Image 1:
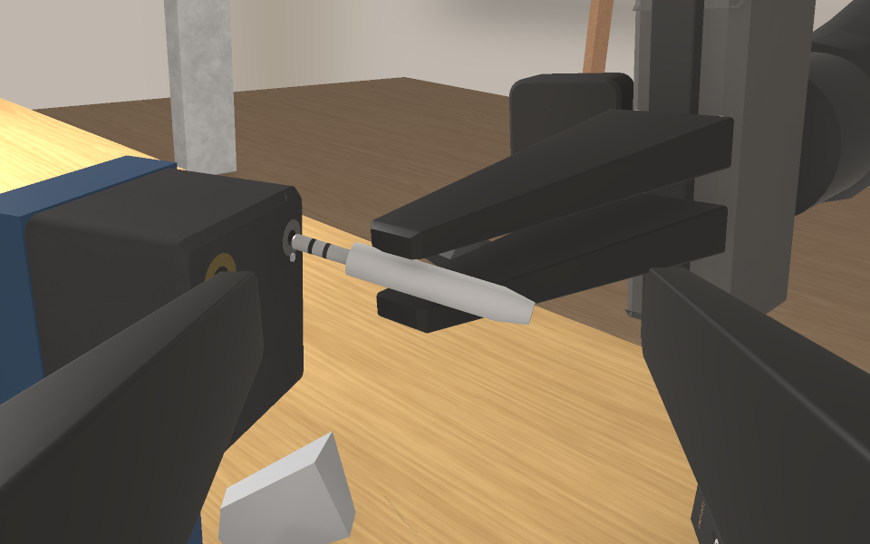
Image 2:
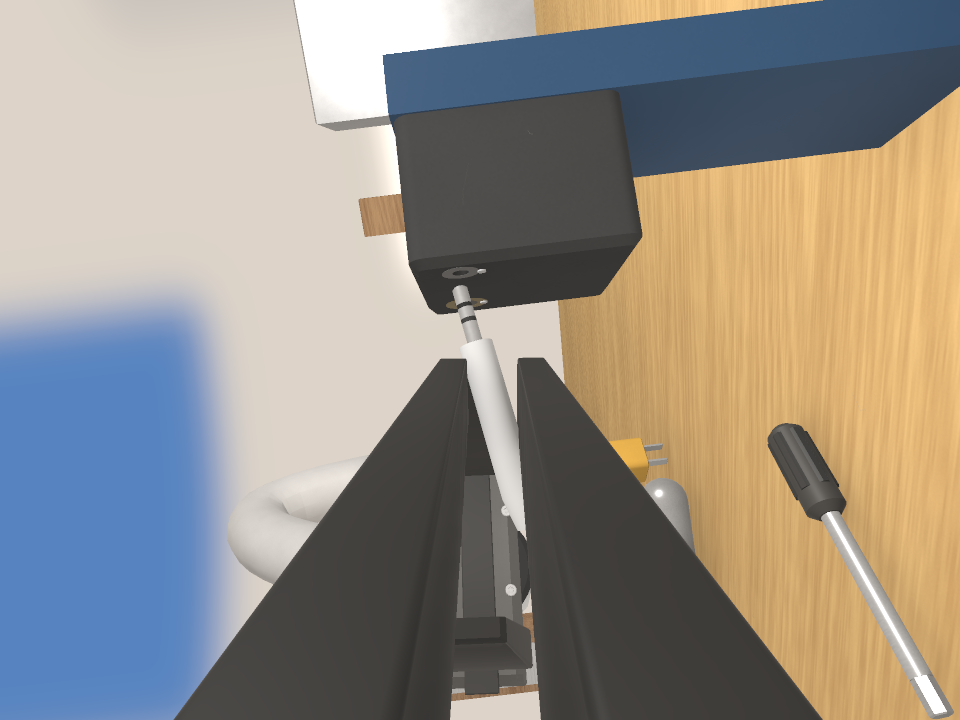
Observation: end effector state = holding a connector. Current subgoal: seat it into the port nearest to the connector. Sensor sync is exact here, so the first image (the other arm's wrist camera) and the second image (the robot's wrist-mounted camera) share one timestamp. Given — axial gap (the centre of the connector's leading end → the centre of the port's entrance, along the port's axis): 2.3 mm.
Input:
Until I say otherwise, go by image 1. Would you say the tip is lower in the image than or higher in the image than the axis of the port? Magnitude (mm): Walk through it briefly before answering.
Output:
Tip at (293, 240), port at (291, 237)
Gap along the axis ≈ 2.3 mm
Pushed straight in, it lands at (284, 239)
Its miss has a component of 2.4 px toward the bottom of the picture
Scale that way ≈ 4.43 px/mm
Offset = 2.4 / 4.43 = 0.5 mm
Answer: 0.5 mm lower
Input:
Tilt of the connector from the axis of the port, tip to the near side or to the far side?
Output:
near side
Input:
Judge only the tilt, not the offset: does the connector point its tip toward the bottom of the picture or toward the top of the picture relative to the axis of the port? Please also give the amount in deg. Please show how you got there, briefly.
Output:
Tip at (293, 240)
50 mm back along its center line: (508, 306)
If it were straight, that would be at (511, 277)
The difference has a component of 30.3 px toward the bottom of the picture
At about 4.78 px/mm, that's 30.3 / 4.78 = 6.3 mm
Its back end leans asin(6.3 / 50) = 7° that way, so its tip points toward the top of the picture
Answer: 7° up
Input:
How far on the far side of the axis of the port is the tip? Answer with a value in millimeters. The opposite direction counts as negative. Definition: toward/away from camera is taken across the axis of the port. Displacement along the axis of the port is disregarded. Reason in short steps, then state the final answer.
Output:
Image 1: tip at (293, 240), port at (291, 237)
Image 2: tip at (459, 287), port at (460, 272)
Let g be the gap along the axis, d the offset away from image 1's camera, and s the offset downward in image 1
s ≈ 0.5 mm
In image 1 it looks 0.5 mm out along the axis: 0.89 g + 0.45 d = 0.5
In image 2 it looks 3.2 mm out along the axis: 0.96 g - 0.27 d + 0.1 s = 3.2
Solving: g = 2.3 mm, d = -3.5 mm
Answer: -3.5
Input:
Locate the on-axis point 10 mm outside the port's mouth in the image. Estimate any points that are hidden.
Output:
(331, 244)
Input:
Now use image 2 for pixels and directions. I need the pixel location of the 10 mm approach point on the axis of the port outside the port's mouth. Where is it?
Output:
(465, 316)
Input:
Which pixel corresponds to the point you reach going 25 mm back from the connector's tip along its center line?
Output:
(489, 391)
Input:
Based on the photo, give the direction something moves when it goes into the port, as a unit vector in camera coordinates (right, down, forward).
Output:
[-0.12, -0.98, 0.14]
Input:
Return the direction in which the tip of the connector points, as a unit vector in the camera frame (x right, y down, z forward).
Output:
[-0.27, -0.94, 0.20]
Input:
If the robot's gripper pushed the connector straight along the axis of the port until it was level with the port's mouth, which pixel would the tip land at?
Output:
(458, 277)
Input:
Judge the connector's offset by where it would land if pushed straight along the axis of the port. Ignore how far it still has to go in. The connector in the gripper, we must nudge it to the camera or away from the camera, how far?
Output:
To the camera, 3.5 mm.
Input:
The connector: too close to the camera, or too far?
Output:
Too far
